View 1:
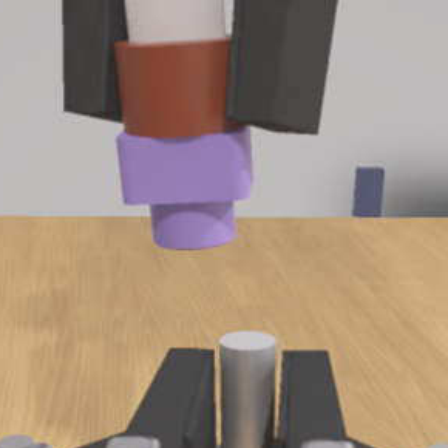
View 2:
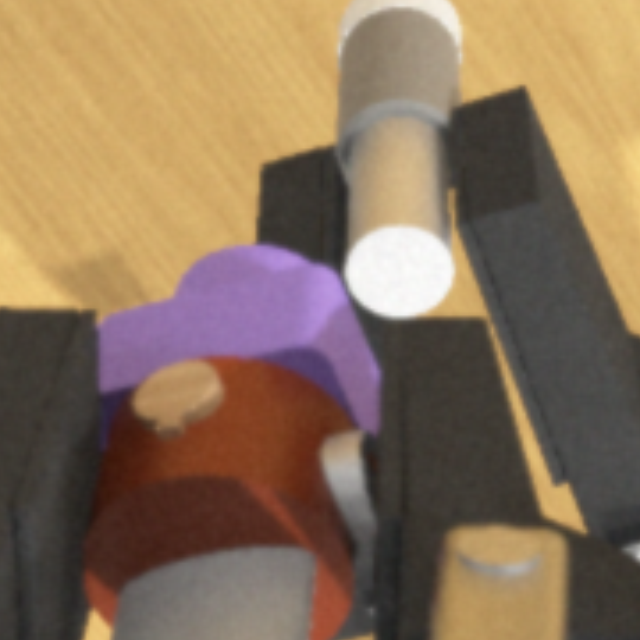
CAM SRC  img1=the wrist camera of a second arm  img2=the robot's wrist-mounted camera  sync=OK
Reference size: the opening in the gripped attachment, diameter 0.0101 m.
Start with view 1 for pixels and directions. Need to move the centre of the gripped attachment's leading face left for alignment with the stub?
no
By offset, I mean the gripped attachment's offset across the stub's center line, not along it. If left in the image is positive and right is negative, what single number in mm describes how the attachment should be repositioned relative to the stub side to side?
-8.5 mm
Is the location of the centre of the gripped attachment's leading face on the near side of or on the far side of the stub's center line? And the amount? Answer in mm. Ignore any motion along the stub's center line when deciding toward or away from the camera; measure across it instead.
9.7 mm to the far side
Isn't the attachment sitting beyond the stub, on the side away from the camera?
Yes
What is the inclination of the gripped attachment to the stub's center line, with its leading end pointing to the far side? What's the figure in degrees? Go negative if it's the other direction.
+2
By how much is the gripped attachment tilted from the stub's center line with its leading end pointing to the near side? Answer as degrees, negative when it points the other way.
-2
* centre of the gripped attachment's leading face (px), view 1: (194, 238)
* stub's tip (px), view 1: (247, 340)
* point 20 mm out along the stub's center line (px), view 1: (247, 219)
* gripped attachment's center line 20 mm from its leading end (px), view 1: (184, 116)
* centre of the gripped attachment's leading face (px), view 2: (256, 312)
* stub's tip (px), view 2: (399, 272)
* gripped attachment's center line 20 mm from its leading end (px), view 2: (232, 472)
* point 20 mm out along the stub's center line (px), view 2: (399, 404)
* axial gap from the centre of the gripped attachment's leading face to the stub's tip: 14.7 mm
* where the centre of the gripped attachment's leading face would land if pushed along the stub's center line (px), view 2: (265, 219)
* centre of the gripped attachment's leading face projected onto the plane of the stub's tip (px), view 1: (196, 322)
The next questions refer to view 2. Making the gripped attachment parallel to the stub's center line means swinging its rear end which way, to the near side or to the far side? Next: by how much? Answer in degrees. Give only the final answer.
3 degrees to the near side
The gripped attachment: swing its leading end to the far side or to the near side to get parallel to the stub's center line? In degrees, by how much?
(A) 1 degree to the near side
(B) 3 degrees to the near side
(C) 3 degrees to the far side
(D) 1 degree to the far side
C
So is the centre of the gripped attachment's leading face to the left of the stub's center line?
yes
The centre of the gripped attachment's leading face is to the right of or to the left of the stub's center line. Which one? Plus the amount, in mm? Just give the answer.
12.0 mm left
